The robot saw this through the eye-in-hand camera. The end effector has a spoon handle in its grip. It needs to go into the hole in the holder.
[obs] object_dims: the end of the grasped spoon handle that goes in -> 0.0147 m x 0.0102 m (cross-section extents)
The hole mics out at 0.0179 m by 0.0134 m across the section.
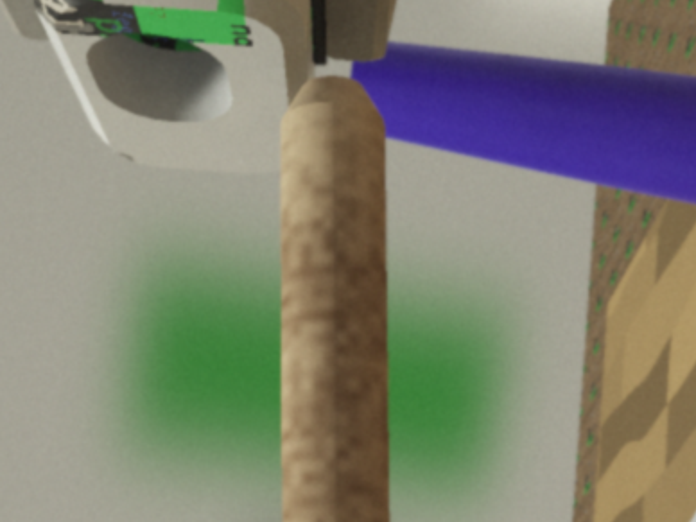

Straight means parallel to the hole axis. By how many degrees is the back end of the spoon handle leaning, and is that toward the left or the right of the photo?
3°, toward the right.
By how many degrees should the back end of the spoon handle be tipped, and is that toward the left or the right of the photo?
3°, toward the left.
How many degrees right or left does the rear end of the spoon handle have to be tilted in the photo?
3° left.
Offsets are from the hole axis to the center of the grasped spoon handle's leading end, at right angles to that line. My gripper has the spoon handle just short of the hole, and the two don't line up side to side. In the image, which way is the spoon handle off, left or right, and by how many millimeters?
Right, 16.9 mm
